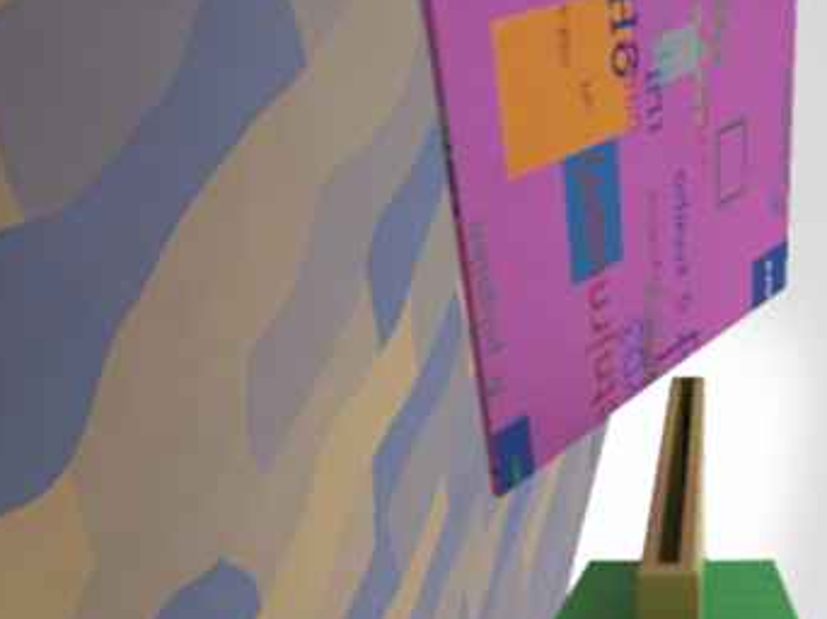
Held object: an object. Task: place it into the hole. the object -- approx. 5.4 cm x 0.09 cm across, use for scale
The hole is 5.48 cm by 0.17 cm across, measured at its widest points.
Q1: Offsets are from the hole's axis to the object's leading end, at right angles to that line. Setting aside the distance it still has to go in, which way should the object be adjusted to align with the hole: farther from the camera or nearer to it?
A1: Nearer
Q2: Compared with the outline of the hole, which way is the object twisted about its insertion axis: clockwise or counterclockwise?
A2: It's twisted clockwise.
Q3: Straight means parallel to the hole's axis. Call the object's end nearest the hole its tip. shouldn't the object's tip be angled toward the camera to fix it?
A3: yes
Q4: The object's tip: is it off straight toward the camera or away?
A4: Away, by 12°.
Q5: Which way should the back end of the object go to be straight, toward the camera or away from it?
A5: Away from the camera, by 12°.
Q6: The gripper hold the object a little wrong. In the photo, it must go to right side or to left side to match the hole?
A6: Right side
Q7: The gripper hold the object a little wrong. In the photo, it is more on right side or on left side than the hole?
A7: Left side
